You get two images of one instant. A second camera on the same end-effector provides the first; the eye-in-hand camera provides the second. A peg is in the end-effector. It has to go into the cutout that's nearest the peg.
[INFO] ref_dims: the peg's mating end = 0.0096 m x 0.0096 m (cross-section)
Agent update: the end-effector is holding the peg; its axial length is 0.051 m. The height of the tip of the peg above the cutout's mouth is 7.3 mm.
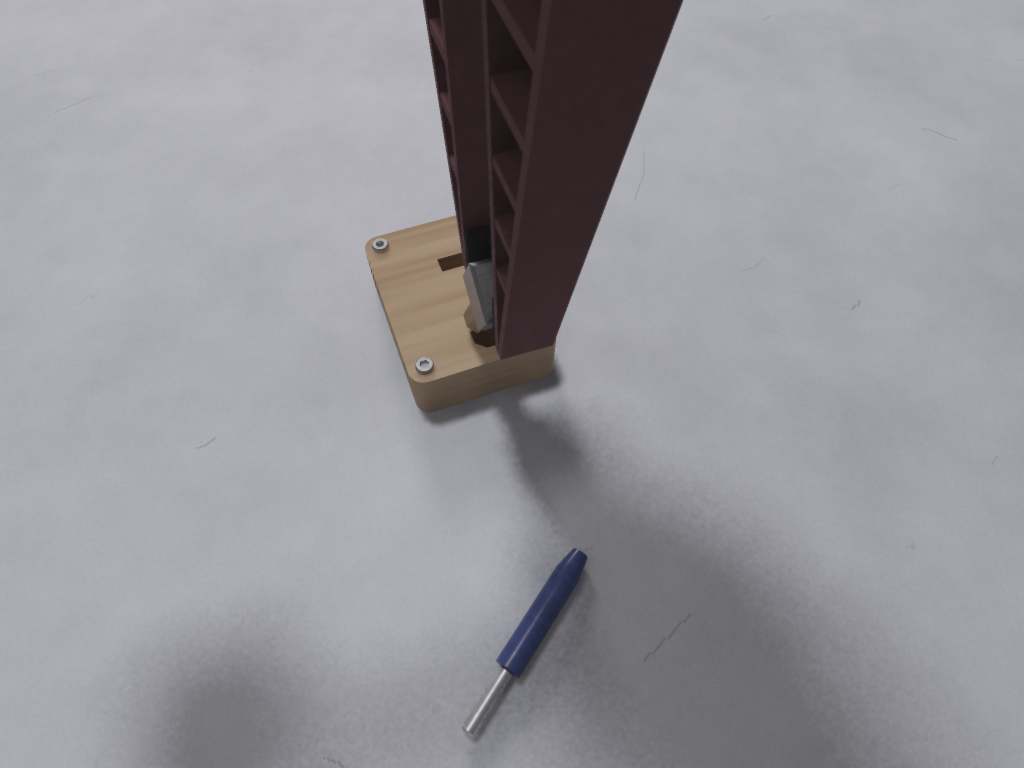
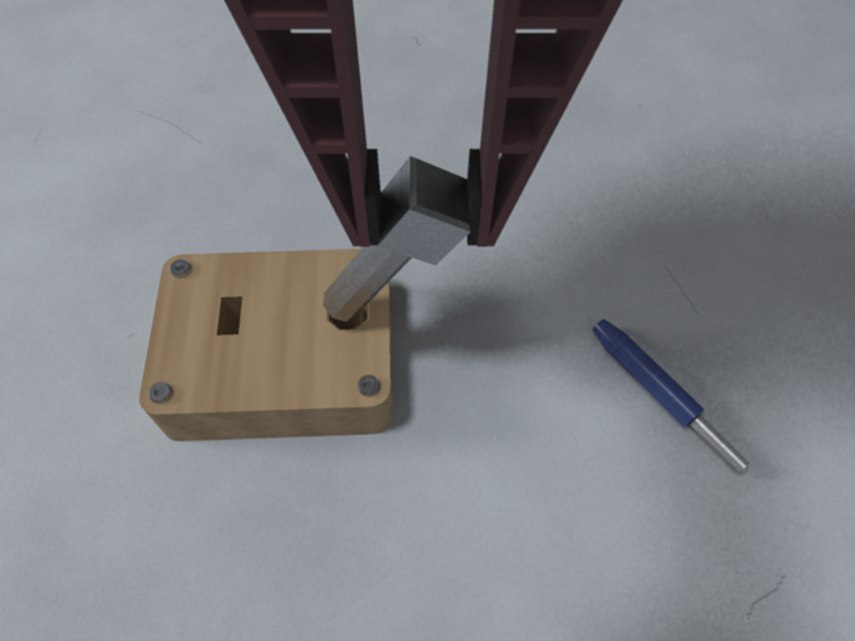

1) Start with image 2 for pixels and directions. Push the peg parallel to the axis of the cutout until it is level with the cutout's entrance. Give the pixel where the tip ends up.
(343, 318)
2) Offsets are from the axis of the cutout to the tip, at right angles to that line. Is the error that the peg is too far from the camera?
No
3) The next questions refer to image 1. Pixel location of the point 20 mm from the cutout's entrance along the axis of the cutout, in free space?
(486, 292)
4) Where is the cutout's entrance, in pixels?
(487, 332)
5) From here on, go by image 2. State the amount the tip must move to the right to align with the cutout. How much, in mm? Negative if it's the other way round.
1.6
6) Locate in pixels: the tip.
(340, 304)
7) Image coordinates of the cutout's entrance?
(348, 311)
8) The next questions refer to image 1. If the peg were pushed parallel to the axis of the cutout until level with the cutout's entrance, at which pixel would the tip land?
(480, 330)
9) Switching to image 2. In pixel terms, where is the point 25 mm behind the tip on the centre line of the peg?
(384, 255)
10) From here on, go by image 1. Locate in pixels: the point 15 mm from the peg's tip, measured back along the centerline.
(486, 309)
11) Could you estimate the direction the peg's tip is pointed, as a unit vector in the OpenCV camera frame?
[-0.17, 0.03, 0.99]
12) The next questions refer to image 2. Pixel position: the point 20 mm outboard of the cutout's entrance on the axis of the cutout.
(340, 270)
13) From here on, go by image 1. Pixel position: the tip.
(479, 317)
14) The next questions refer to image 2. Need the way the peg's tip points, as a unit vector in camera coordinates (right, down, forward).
[-0.50, 0.45, 0.74]
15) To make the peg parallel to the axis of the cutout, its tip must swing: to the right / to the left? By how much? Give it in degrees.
right, 29.6°
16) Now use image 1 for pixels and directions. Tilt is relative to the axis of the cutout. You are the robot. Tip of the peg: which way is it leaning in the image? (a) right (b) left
b
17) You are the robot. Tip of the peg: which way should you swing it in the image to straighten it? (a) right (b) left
a
